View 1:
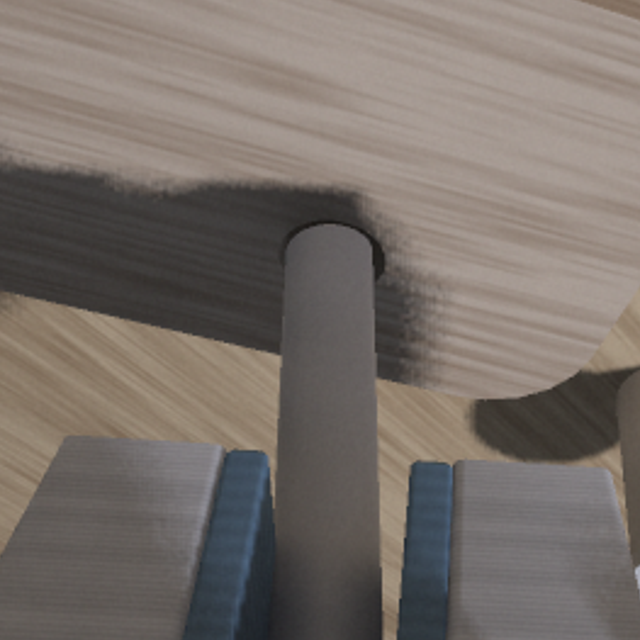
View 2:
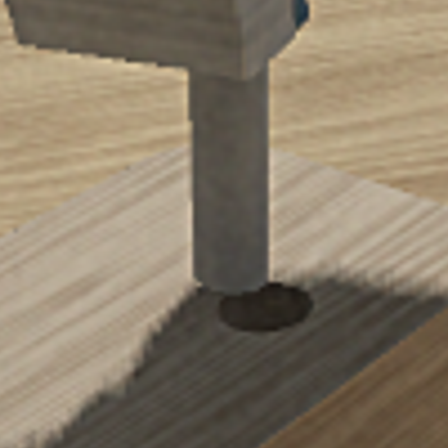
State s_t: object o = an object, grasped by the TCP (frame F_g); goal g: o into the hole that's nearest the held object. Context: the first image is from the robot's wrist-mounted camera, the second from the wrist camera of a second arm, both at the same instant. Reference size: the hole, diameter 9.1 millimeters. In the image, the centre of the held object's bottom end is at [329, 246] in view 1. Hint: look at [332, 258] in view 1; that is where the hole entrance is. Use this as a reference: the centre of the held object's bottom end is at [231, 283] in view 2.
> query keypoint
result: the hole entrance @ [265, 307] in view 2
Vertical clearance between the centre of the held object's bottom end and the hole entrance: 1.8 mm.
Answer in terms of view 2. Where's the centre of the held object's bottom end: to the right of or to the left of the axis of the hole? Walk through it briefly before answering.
Tip at [231, 283], hole at [265, 307]
Gap along the axis ≈ 1.8 mm
Pushed straight in, it lands at [233, 301]
Its miss has a component of 30.9 px to the left
Scale that way ≈ 10.6 px/mm
Offset = 30.9 / 10.6 = 2.9 mm
=> Left

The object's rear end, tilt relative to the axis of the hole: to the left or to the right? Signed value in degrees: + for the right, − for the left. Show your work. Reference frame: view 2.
Tip at [231, 283]
10 mm back along its center line: [229, 182]
If it were straight, that would be at [218, 186]
The difference has a component of 11.4 px to the right
At about 11.11 px/mm, that's 11.4 / 11.11 = 1.0 mm
Its rear end leans asin(1.0 / 10) = 6° that way, so its tip points to the left
=> 6

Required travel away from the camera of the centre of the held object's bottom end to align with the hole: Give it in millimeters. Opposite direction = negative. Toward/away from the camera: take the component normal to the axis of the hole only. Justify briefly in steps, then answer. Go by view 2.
View 2: tip at [231, 283], hole at [265, 307]
View 1: tip at [329, 246], hole at [332, 258]
Let g be the gap along the axis, d the offset away from view 2's camera, and s the offset to the right in view 2
s ≈ -2.9 mm
In view 2 it looks 2.4 mm out along the axis: 0.86 g + 0.51 d + 0.01 s = 2.4
In view 1 it looks -0.9 mm out along the axis: 0.73 g - 0.41 d + 0.55 s = -0.9
Solving: g = 1.9 mm, d = 1.6 mm
=> -1.6

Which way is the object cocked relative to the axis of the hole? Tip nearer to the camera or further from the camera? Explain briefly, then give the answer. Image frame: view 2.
If it were straight, the object would be seen about 60° from end-on
It's seen about 65° from end-on
Its rear end leans 65 - 60 = 5° further from the camera, so its tip points nearer to the camera
=> Nearer

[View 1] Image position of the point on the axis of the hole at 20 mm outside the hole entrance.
[297, 462]

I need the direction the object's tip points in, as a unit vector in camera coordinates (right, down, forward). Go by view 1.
[-0.10, -0.70, 0.71]

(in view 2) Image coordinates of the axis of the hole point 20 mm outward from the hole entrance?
[242, 105]

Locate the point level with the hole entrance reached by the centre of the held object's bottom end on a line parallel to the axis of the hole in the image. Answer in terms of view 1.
[332, 230]
